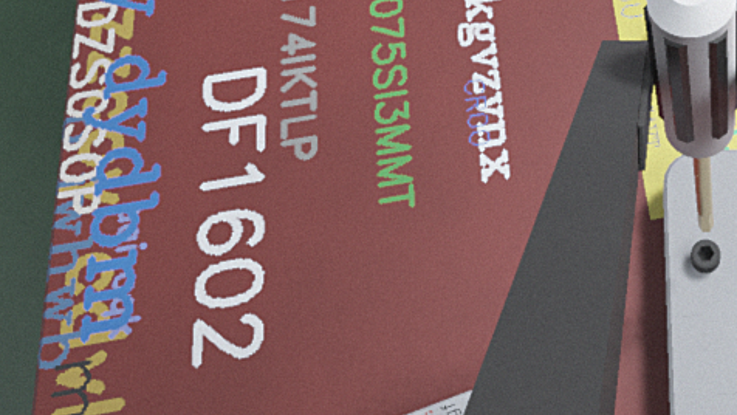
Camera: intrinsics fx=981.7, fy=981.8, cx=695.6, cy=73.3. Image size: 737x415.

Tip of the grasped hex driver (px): (706, 226)
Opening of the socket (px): (705, 253)
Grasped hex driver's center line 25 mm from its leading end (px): (703, 181)
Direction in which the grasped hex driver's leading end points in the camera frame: [0.03, 0.48, 0.88]
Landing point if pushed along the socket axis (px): (705, 248)
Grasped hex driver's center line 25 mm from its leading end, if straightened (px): (707, 185)
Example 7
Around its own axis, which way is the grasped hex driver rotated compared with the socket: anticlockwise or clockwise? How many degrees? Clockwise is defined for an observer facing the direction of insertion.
Clockwise, 3°
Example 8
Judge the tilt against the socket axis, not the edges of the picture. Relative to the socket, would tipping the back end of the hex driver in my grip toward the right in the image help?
Yes
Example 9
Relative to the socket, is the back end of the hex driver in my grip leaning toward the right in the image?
No
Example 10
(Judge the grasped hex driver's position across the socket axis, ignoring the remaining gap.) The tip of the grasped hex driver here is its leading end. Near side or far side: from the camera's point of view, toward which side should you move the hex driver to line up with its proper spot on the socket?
Near side
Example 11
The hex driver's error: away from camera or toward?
Away from the camera.
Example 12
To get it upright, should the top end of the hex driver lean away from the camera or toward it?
toward
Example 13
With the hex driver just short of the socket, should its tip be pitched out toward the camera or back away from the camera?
Back away from the camera
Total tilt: 3°
